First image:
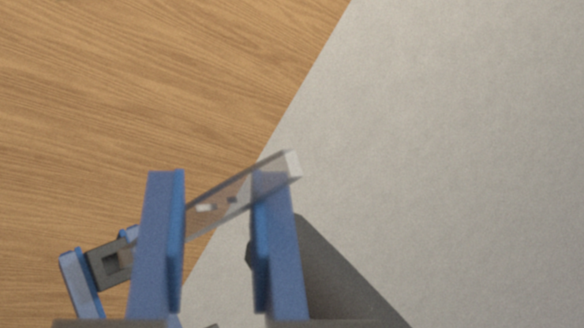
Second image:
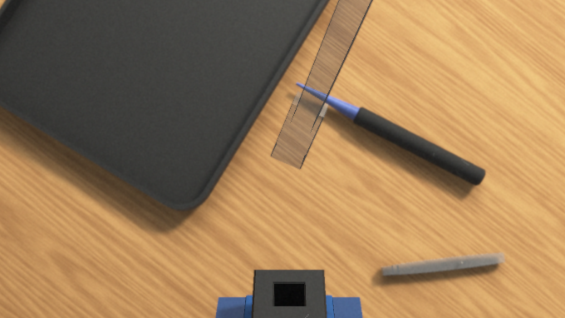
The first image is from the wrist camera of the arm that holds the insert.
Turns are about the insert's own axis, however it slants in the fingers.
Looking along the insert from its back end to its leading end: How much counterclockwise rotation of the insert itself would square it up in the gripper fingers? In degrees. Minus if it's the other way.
-18

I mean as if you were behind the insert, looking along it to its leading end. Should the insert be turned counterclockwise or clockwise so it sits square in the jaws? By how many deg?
Clockwise, 18°

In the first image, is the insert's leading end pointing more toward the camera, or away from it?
Away

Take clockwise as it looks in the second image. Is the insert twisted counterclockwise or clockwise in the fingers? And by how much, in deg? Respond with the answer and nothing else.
Counterclockwise, 18°

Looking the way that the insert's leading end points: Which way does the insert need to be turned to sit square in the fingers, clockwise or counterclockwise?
Clockwise
